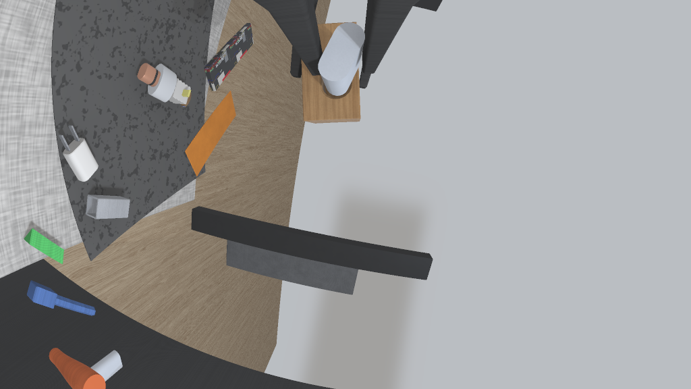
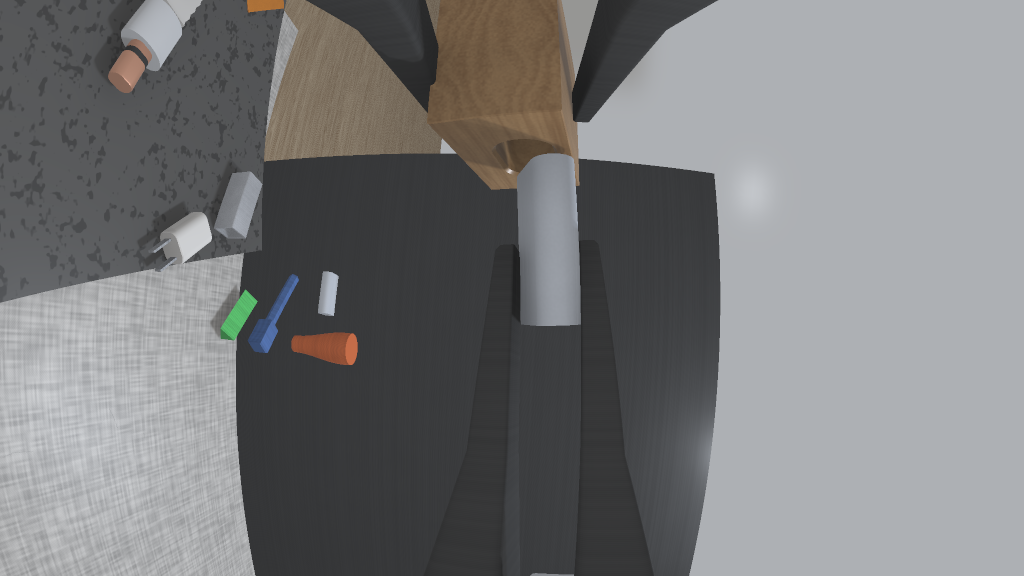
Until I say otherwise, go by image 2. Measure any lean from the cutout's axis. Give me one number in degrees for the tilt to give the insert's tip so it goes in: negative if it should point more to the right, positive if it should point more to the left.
-2°

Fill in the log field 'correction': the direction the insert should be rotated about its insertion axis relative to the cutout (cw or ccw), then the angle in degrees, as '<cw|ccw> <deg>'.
ccw 27

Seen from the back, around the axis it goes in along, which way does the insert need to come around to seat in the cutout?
Counterclockwise

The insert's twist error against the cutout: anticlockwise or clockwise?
The twist error is clockwise.

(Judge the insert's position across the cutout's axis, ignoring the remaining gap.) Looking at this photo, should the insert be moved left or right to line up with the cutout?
It should be moved left.

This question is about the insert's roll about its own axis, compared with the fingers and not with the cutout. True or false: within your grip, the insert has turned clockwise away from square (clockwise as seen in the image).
True

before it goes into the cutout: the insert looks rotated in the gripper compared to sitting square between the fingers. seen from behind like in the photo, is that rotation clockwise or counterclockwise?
clockwise

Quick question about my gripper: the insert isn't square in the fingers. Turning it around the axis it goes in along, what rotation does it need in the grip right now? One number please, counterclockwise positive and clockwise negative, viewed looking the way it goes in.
27°

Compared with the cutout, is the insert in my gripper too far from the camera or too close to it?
It's too far from the camera.

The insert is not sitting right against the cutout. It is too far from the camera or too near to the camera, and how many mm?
Too far from the camera, by 1.4 mm.

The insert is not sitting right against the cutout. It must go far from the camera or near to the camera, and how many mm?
Near to the camera, by 1.4 mm.
